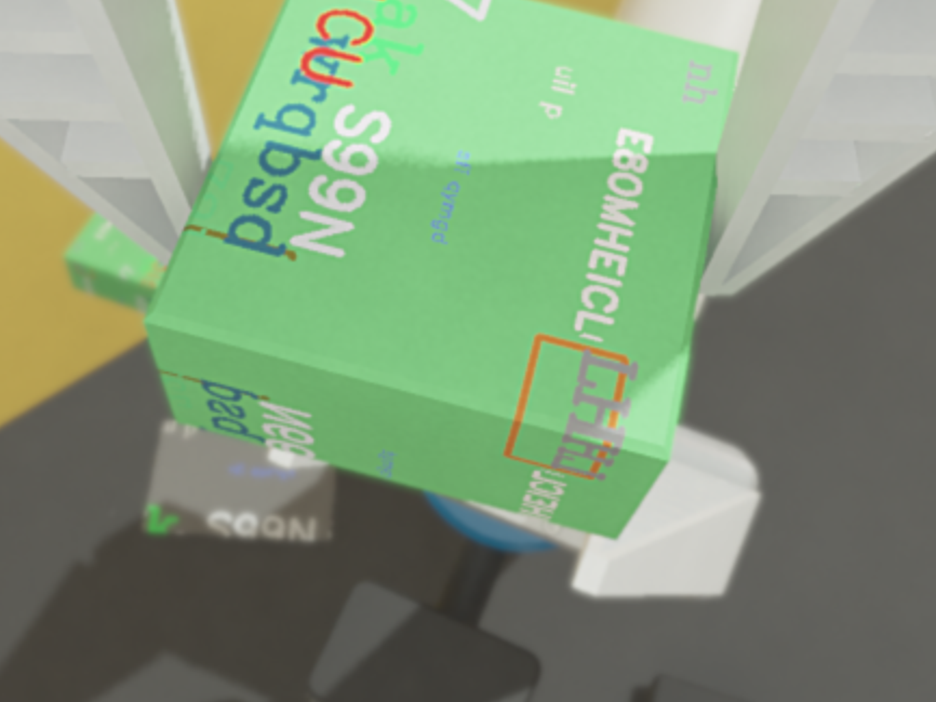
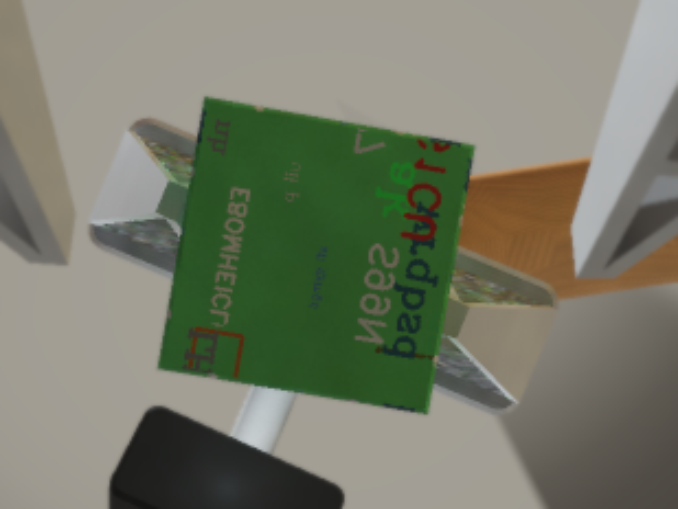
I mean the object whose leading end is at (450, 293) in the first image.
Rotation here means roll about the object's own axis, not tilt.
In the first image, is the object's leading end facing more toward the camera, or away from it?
away

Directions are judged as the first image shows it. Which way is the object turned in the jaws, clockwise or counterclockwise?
clockwise

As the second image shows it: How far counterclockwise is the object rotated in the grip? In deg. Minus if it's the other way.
13

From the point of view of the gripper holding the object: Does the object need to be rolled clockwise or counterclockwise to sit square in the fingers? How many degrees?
counterclockwise, 13 deg

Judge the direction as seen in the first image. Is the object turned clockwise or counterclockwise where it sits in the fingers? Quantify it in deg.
clockwise, 13 deg
